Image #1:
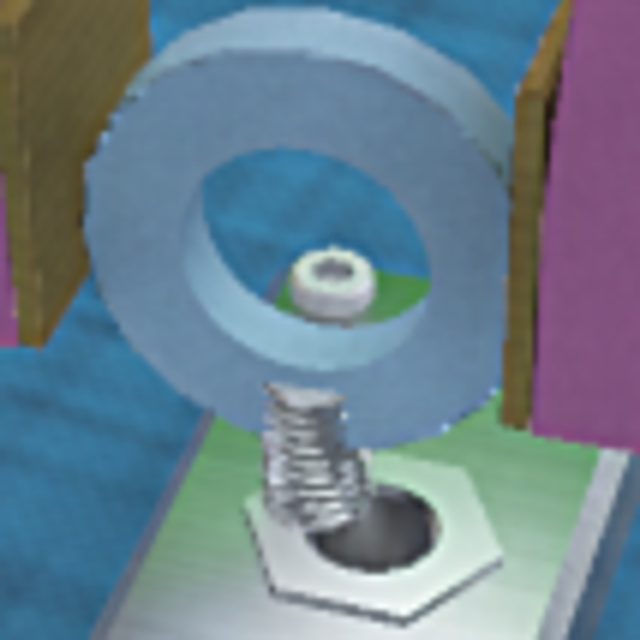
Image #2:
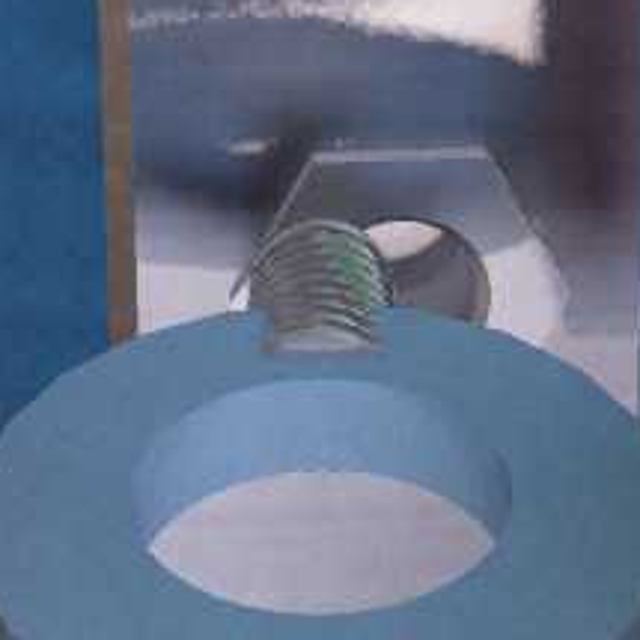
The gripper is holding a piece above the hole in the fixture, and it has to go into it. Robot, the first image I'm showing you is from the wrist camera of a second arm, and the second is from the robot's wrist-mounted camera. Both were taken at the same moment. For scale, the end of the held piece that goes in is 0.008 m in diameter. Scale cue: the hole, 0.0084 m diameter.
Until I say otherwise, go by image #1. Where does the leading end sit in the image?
(317, 500)

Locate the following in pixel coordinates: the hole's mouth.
(371, 526)

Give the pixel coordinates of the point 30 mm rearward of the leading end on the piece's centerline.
(312, 128)

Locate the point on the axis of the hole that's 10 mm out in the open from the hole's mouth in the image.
(379, 413)

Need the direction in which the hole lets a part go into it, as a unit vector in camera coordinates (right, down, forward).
[0.02, 0.67, 0.74]

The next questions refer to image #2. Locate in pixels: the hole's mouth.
(401, 299)

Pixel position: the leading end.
(321, 282)

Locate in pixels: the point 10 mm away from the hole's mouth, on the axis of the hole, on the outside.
(418, 404)

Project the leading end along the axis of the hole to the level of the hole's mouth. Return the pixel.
(321, 280)

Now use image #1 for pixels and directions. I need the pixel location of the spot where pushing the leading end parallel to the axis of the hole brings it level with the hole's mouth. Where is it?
(316, 503)

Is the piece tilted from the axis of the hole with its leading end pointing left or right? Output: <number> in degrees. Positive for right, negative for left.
3

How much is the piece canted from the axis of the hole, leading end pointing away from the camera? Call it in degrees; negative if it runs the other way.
-1

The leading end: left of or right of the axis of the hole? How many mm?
left, 3.9 mm

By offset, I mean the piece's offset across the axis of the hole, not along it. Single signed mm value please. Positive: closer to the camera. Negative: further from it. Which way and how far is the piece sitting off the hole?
-2.3

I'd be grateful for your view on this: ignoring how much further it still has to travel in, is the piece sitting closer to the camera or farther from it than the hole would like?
farther

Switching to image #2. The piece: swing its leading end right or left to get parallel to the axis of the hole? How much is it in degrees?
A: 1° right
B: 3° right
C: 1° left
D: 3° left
D

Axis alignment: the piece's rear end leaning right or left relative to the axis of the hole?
left
